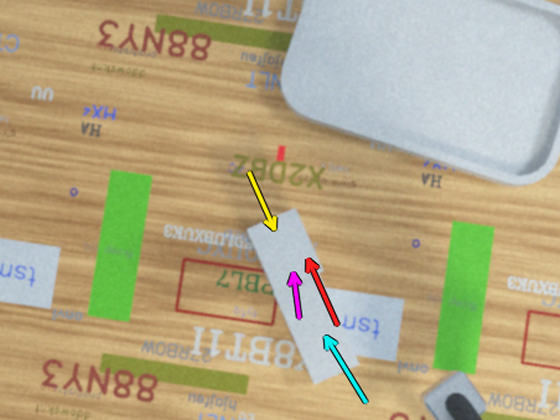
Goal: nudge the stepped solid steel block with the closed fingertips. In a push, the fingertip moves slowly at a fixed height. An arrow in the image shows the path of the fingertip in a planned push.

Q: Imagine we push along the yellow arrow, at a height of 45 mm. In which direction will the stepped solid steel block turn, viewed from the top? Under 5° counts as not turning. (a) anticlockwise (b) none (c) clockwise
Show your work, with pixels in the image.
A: The push goes from [249, 173] to [274, 228].
In the image, it goes mostly down.
The center of mass is at [292, 273].
The push's line passes through the center of mass.
Pushing down, through the center of mass, slides it with almost no turn.
Answer: b
